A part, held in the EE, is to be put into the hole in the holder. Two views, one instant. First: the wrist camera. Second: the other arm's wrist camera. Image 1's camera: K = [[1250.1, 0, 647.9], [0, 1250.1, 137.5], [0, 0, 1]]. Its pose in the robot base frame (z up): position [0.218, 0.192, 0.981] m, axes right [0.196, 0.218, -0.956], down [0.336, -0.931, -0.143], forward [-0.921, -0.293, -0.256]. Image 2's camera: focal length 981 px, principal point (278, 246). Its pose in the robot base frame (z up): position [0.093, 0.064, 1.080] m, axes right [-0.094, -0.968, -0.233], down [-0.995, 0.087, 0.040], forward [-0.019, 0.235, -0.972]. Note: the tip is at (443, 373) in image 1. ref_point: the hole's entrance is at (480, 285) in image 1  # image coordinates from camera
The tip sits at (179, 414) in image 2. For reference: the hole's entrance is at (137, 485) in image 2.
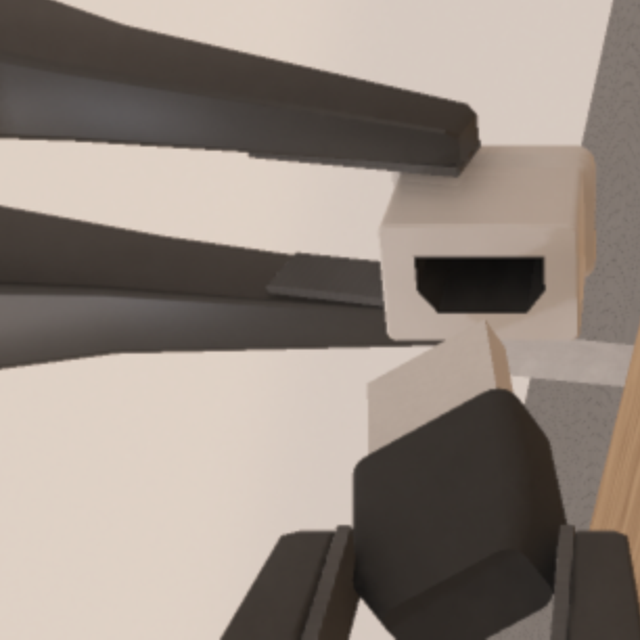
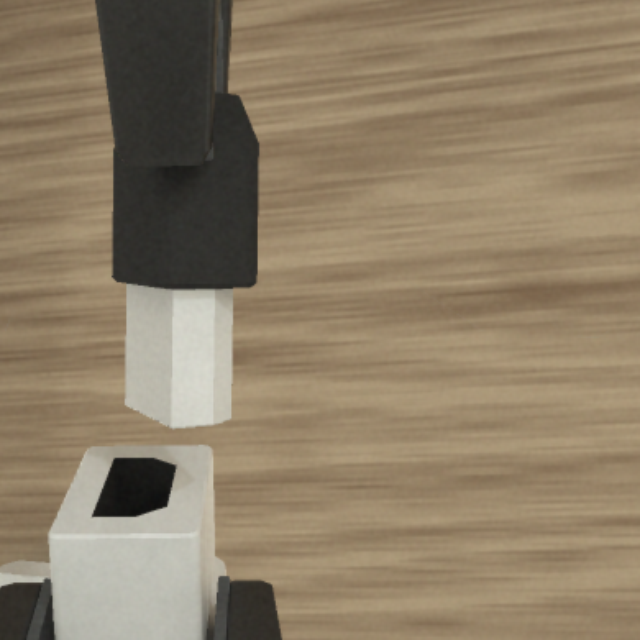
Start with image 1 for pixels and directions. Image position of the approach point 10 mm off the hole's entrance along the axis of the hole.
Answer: (471, 325)

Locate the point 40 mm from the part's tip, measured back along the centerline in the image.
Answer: (468, 601)

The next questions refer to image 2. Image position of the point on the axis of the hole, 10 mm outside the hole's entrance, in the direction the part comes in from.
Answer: (134, 416)

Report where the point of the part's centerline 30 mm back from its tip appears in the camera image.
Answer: (182, 183)

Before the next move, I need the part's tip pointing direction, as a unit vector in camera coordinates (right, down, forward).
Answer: [-0.01, 1.00, 0.01]

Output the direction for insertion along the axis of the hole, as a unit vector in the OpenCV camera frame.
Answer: [0.01, 0.98, 0.21]

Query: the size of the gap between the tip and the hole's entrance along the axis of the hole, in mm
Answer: 11.8 mm

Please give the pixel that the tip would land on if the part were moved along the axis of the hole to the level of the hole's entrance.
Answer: (182, 498)

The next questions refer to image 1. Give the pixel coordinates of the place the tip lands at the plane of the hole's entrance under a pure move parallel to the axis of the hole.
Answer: (455, 324)

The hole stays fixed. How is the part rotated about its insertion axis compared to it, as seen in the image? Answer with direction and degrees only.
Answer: counterclockwise 26.8 degrees

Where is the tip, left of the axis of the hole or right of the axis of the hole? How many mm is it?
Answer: Left, 2.2 mm

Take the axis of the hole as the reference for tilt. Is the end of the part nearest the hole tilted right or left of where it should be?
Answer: left

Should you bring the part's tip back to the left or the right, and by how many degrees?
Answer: The right, 11.6°

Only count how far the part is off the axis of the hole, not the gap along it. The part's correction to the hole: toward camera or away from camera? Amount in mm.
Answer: Toward camera, 7.2 mm.

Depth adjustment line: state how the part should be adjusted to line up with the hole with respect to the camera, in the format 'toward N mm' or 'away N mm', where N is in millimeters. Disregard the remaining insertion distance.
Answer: toward 7.2 mm
